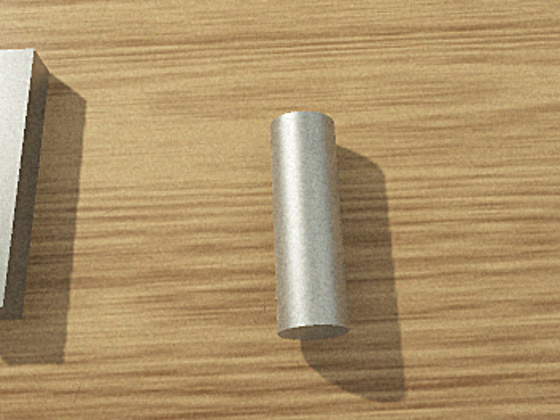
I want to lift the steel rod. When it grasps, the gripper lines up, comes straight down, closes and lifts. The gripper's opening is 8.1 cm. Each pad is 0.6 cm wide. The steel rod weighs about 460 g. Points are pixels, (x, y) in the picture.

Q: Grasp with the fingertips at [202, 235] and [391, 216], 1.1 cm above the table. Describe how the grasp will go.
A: It's held firmly, and lifts cleanly.
